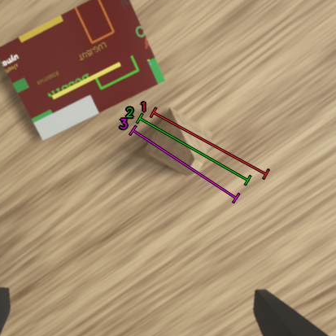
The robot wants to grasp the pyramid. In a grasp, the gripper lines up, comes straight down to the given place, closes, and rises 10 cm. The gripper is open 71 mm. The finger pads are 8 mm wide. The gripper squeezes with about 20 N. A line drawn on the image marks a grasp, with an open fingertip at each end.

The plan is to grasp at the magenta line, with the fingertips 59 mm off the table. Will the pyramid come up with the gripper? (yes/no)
yes
